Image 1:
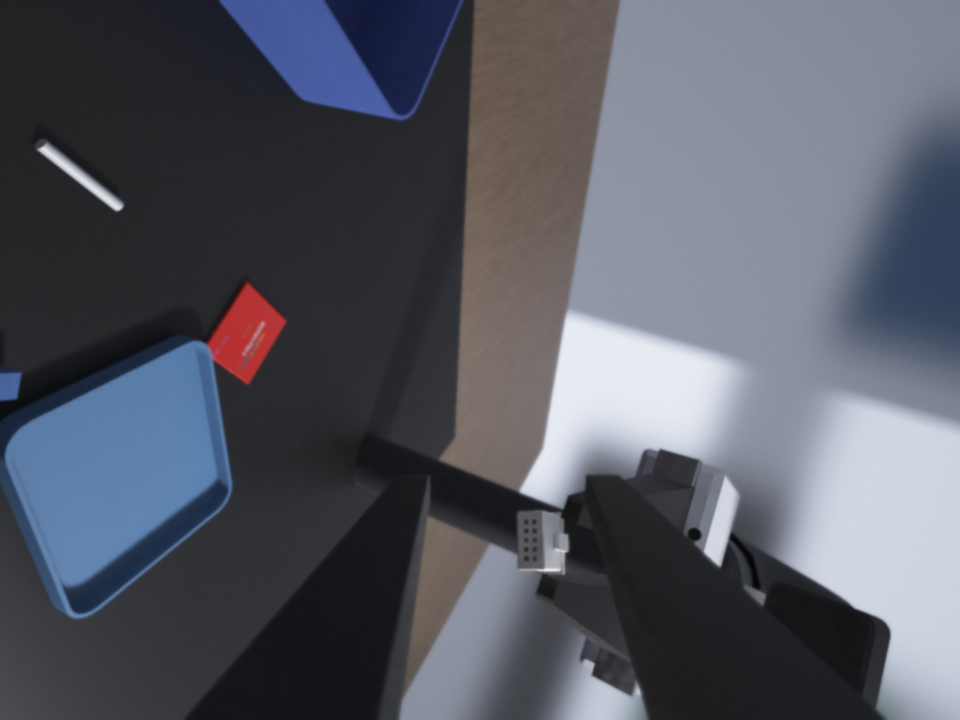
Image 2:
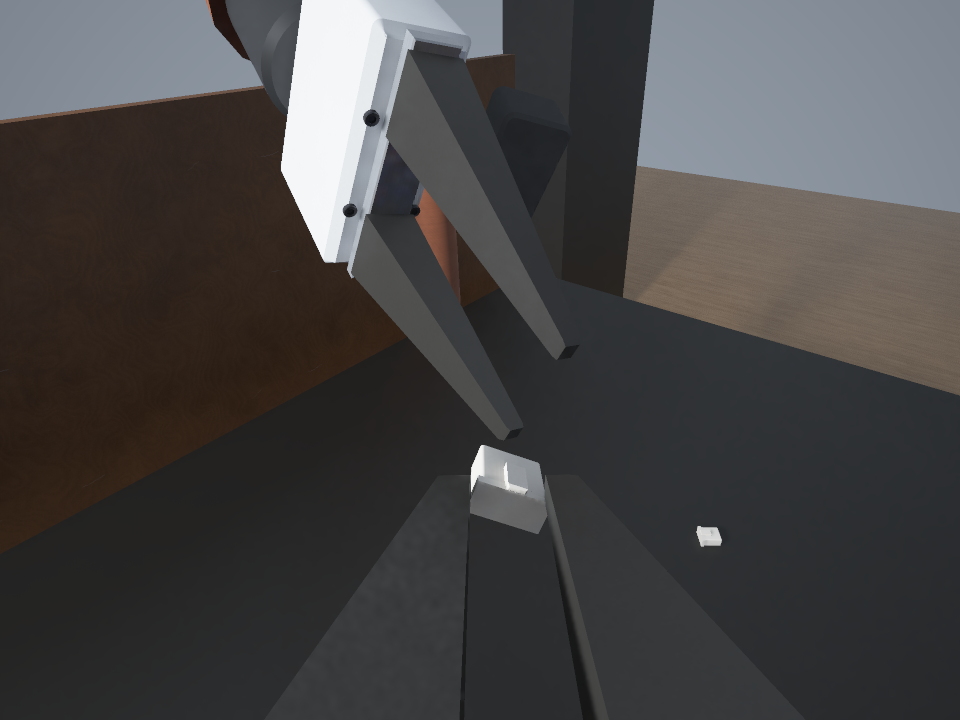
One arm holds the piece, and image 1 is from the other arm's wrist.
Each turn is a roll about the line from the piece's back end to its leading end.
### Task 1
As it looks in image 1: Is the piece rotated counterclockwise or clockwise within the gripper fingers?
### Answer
counterclockwise
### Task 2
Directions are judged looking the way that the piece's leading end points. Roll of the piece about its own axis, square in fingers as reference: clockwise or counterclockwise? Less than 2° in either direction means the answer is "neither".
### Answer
clockwise
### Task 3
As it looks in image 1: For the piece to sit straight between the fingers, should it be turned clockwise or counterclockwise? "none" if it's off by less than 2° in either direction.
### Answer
clockwise
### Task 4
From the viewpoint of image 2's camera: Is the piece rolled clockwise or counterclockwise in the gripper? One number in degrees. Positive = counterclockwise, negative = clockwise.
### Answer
-21
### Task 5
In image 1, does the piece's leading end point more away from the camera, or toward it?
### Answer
toward
